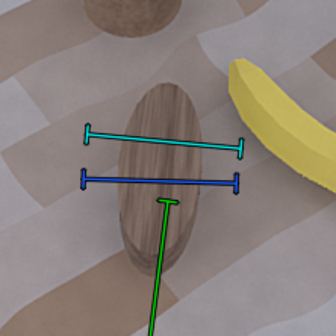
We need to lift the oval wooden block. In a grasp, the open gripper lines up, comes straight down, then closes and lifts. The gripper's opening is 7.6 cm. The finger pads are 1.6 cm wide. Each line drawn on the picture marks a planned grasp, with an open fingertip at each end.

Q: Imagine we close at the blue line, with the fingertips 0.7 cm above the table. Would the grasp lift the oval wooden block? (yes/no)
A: yes
